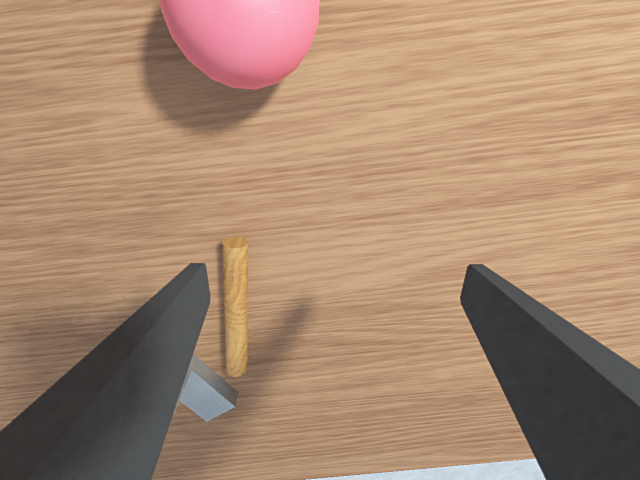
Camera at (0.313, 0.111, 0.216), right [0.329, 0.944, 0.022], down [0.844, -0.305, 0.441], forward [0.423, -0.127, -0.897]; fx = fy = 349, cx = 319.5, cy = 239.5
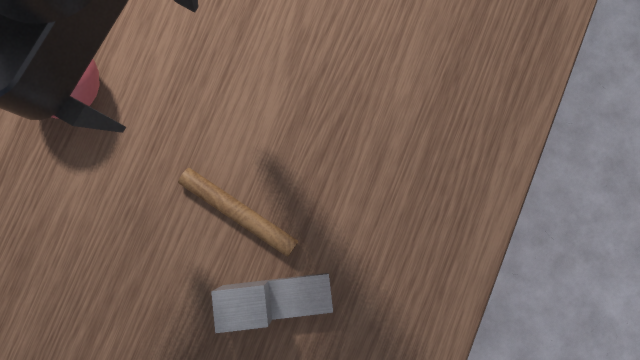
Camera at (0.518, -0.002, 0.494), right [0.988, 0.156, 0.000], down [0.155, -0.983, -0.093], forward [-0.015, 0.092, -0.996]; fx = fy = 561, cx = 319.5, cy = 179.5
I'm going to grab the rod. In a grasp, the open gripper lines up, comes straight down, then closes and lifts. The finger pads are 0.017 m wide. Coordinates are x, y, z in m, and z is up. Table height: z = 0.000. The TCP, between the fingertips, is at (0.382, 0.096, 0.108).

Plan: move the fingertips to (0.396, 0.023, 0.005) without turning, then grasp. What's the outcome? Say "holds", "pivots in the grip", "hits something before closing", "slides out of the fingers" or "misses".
holds

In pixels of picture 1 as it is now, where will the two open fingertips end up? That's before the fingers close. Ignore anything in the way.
(160, 244) and (300, 245)

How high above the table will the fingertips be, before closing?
0.005 m
